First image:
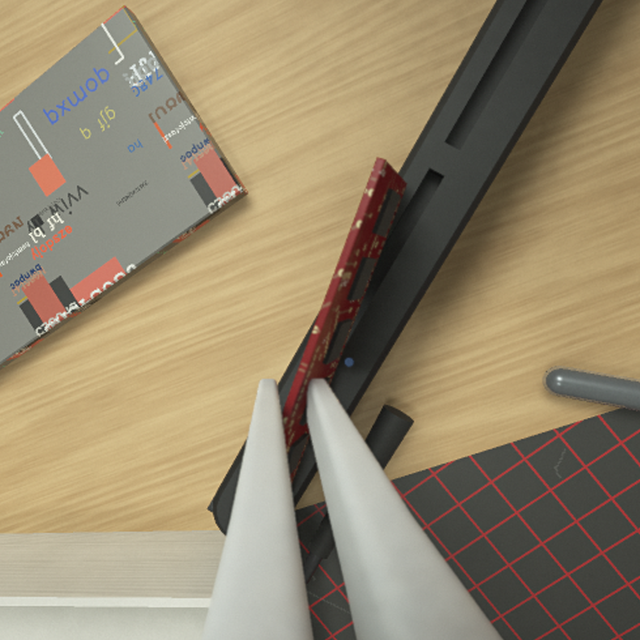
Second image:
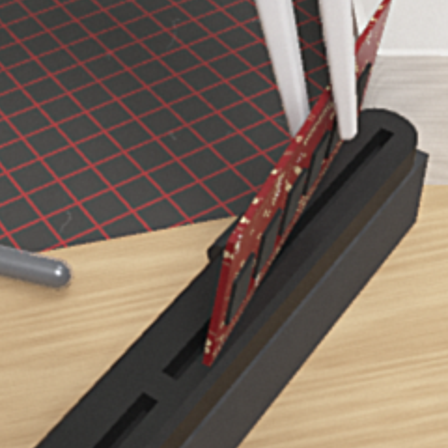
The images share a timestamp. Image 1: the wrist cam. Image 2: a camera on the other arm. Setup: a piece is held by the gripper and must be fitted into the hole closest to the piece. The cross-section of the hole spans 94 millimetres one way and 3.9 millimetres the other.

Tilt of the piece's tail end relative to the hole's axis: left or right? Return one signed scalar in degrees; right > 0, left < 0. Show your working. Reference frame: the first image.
Leading end at [331, 370]
30 mm back along its center line: [301, 390]
If it were straight, that would be at [316, 394]
The difference has a component of 15.9 px left
At about 5.03 px/mm, that's 15.9 / 5.03 = 3.2 mm
Its tail end leans asin(3.2 / 30) = 6° that way, so its leading end points right
Answer: -6

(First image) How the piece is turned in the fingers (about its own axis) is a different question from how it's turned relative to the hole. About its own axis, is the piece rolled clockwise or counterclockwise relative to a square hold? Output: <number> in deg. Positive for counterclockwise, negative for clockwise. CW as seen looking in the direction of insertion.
-20

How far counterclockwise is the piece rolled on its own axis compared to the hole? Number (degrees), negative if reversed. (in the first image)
9

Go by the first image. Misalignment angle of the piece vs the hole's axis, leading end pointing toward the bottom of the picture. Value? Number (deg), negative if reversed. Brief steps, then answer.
Leading end at [331, 370]
30 mm back along its center line: [301, 390]
If it were straight, that would be at [316, 394]
The difference has a component of 3.1 px toward the top of the picture
At about 4.95 px/mm, that's 3.1 / 4.95 = 0.6 mm
Its tail end leans asin(0.6 / 30) = 1° that way, so its leading end points toward the bottom of the picture
Answer: 1

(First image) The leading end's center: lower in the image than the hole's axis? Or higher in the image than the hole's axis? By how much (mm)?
4.4 mm lower

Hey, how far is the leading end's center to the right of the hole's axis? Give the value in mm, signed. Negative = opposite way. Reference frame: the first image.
0.1
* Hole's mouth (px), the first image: [331, 351]
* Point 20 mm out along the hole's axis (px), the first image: [322, 364]
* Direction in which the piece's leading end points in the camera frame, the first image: [0.31, -0.13, 0.94]
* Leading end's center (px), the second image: [290, 223]
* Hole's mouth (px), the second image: [290, 240]
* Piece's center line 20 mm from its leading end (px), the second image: [306, 160]
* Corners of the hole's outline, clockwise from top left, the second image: [380, 128], [394, 133], [177, 380], [162, 370]
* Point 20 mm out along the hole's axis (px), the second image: [296, 174]
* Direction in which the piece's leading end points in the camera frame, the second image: [-0.04, 0.76, 0.65]
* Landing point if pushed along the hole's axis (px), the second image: [290, 226]
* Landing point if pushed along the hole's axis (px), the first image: [332, 370]
